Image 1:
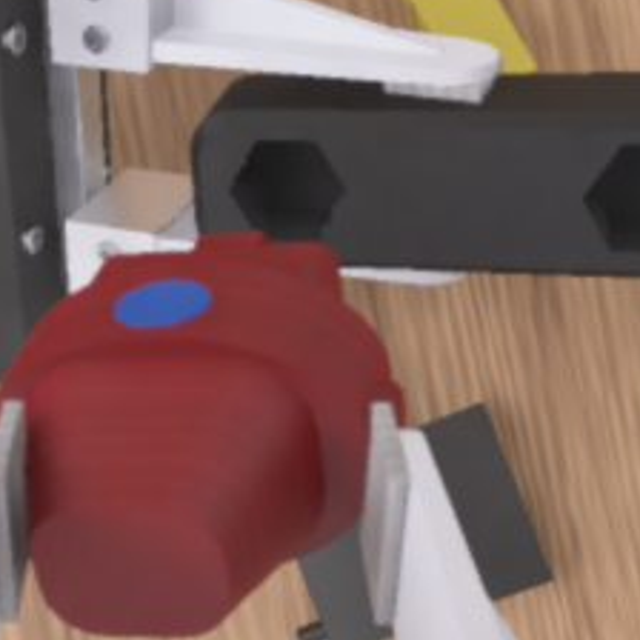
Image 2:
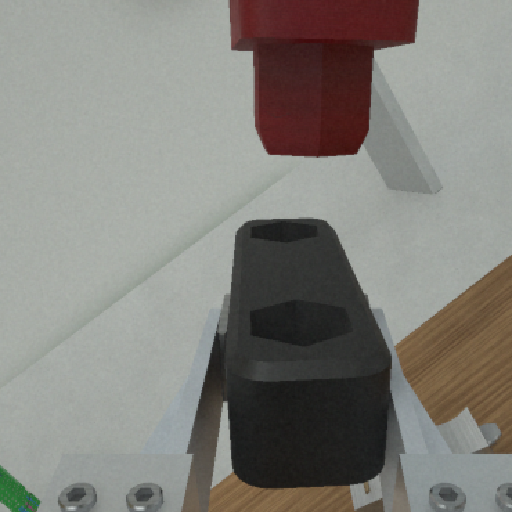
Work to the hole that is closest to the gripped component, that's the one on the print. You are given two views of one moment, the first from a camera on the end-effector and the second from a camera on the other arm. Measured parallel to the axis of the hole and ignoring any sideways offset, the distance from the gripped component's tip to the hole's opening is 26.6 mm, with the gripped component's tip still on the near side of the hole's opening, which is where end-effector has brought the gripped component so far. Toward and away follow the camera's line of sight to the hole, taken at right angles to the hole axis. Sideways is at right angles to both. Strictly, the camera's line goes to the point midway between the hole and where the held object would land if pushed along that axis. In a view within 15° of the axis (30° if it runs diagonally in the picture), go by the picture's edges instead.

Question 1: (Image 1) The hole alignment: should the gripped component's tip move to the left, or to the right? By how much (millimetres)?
right, 0.6 mm
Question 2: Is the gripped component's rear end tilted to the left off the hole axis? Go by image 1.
no
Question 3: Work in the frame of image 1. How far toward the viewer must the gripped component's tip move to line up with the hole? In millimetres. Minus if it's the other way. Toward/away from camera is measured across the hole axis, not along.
1.8
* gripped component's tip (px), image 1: (241, 273)
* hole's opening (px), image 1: (287, 192)
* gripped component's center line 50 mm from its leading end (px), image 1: (161, 490)
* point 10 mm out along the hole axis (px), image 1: (274, 217)
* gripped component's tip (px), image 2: (309, 151)
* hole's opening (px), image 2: (300, 321)
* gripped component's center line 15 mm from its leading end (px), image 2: (311, 32)
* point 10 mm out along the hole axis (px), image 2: (299, 261)
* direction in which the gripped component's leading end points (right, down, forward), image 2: [-0.01, 0.92, 0.38]
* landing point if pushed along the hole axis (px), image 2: (309, 324)
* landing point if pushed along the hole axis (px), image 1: (278, 200)
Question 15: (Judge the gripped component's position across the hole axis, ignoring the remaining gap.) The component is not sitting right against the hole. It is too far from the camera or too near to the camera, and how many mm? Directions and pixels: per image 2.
Too near to the camera, by 1.3 mm.
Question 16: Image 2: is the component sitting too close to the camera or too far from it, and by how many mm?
too close to the camera, 1.3 mm
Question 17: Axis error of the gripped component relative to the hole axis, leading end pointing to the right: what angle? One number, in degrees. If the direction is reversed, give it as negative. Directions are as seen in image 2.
-1
